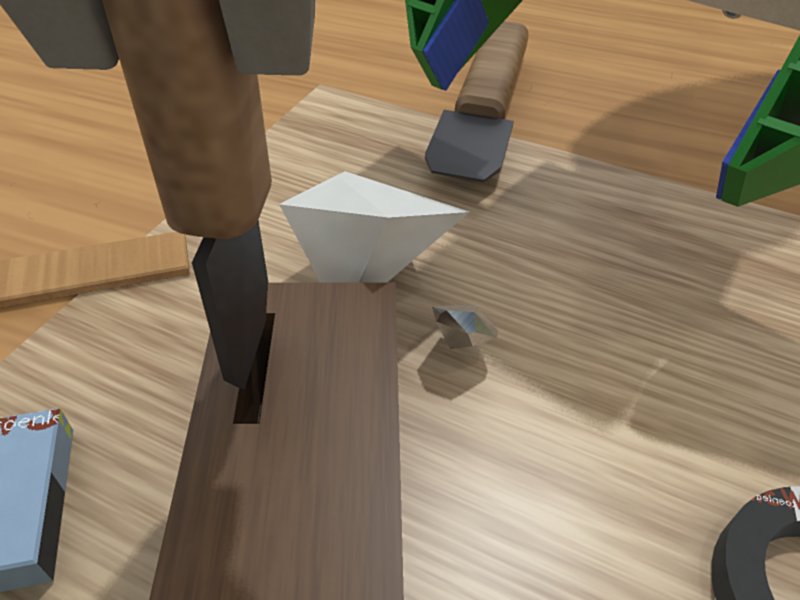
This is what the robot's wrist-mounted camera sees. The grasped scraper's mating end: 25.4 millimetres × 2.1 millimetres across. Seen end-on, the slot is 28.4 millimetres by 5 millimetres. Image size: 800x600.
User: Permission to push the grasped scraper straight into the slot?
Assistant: Not yet. Roll the grasped scraper 7 degrees counterclockwise, as seen from its back end. Then push it straight in.

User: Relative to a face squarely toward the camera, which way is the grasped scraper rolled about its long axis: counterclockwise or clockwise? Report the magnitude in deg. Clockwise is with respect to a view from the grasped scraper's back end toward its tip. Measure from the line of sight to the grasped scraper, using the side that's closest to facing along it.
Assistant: 23 degrees clockwise

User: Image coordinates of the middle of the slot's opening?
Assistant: (255, 364)

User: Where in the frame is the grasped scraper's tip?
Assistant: (252, 353)

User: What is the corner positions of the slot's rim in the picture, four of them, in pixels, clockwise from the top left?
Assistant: (252, 313), (275, 313), (259, 424), (232, 424)

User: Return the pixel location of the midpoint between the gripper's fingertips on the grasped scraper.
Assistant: (183, 37)

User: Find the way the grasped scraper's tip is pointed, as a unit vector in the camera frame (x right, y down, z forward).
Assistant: [-0.03, 0.69, 0.73]

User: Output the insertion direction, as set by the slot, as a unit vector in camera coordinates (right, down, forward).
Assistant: [-0.03, 0.69, 0.72]

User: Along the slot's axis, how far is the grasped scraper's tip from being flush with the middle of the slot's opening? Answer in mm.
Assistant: 3.7 mm

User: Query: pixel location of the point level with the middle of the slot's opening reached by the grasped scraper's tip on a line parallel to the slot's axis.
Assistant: (255, 365)

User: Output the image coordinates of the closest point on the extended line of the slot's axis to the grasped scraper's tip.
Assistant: (253, 352)

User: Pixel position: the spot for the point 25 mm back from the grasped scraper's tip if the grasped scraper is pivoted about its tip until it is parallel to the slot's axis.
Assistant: (233, 261)

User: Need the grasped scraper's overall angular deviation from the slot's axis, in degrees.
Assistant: 0
